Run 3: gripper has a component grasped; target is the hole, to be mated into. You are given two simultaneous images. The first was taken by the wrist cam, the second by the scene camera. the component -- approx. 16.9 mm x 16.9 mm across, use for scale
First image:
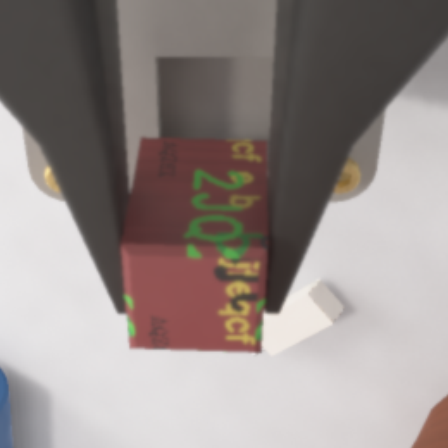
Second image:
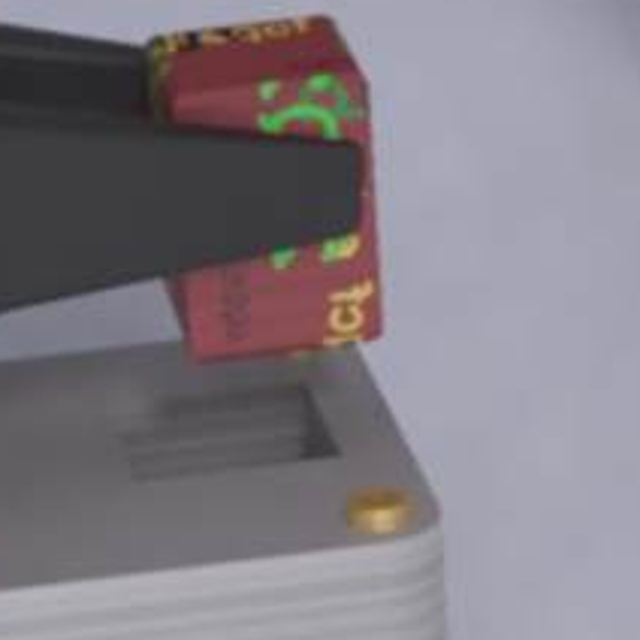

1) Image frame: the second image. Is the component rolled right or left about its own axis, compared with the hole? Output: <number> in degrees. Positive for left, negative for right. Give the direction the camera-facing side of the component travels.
0
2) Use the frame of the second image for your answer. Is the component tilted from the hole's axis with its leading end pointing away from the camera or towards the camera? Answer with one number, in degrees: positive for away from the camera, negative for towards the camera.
3
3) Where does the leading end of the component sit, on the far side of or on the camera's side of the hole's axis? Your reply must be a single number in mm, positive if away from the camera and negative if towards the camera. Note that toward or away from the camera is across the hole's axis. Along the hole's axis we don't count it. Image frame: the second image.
-1.8
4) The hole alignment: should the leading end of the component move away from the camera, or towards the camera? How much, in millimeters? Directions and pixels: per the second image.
Away, 1.8 mm
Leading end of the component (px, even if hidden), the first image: (204, 187)
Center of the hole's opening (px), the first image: (221, 115)
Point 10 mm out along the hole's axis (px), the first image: (222, 153)
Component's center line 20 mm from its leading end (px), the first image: (196, 279)
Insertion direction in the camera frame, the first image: [0.00, -0.69, 0.73]
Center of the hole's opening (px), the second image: (222, 430)
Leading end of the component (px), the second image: (272, 319)
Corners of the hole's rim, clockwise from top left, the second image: (106, 405), (305, 381), (341, 456), (134, 481)
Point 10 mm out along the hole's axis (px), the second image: (214, 326)
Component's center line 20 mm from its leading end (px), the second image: (257, 107)
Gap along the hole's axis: 11.0 mm
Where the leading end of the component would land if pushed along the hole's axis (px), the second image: (280, 434)
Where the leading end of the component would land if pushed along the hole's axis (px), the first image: (204, 144)
